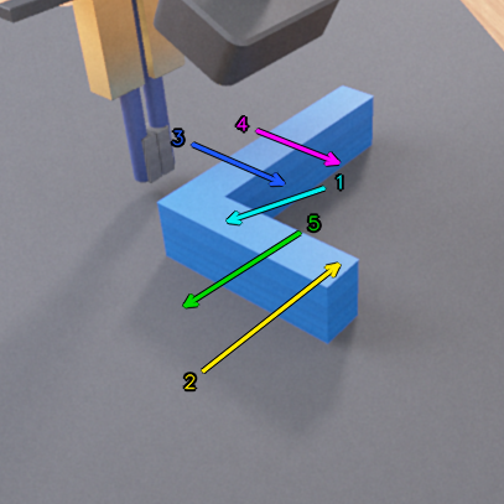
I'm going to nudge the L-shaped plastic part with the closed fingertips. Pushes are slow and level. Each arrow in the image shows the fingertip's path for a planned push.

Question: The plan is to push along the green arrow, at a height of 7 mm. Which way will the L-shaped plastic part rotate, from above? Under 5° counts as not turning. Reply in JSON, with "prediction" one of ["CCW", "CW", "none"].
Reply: {"prediction": "CW"}
